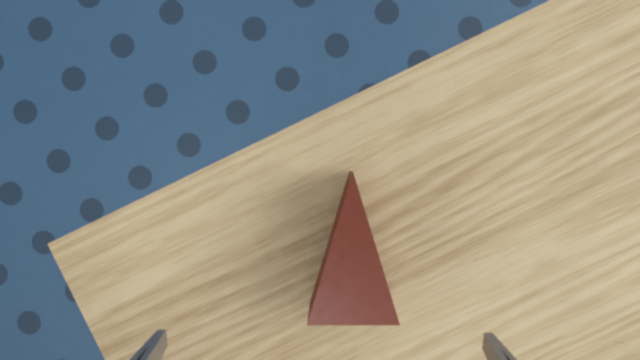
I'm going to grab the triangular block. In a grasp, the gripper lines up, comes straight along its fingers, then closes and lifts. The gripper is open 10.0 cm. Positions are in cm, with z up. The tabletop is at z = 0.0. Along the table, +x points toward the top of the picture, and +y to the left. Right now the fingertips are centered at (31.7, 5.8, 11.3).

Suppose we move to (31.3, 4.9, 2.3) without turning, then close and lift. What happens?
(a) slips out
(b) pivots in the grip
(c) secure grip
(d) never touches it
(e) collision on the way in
c

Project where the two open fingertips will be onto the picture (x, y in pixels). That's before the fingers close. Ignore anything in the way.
(242, 280) and (440, 282)

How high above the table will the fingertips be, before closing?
2.3 cm

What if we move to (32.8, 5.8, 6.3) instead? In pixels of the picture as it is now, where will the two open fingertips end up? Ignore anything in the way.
(206, 266) and (443, 268)

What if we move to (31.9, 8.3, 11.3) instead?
(86, 329) and (400, 332)

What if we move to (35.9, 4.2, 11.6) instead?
(211, 205) and (536, 207)
